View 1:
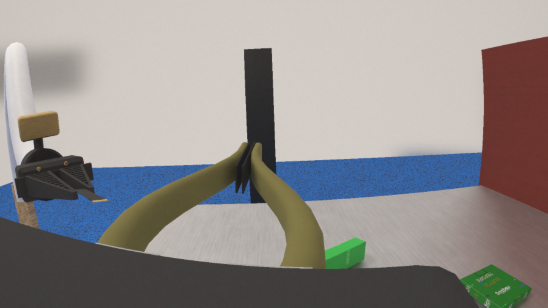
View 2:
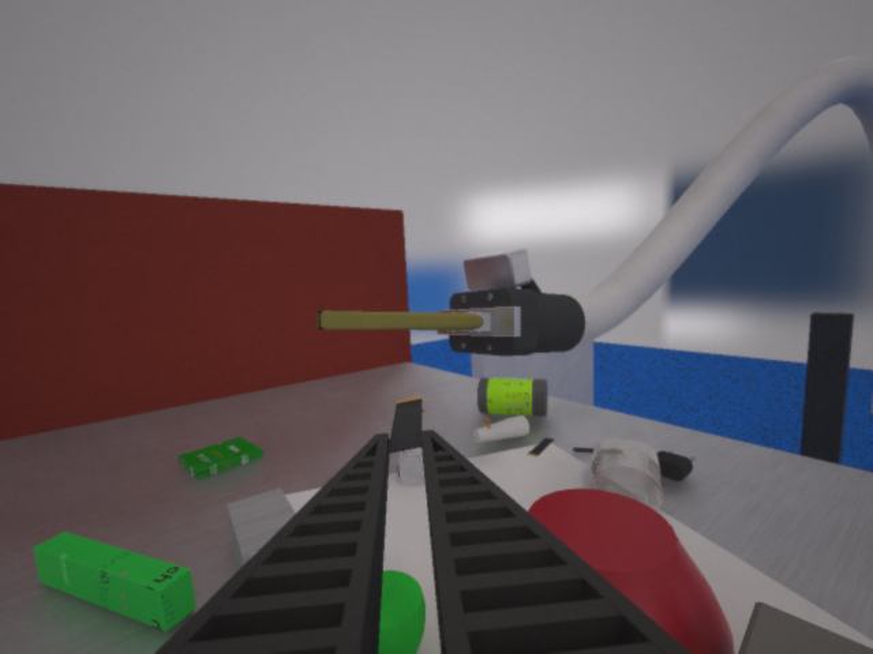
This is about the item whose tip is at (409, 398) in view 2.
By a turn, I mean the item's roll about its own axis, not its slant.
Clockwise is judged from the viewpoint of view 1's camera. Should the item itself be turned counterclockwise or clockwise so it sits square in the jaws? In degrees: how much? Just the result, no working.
8 degrees counterclockwise
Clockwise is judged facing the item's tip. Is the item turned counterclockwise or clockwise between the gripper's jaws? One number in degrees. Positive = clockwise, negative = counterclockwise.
+8
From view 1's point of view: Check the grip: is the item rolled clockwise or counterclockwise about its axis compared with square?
Clockwise
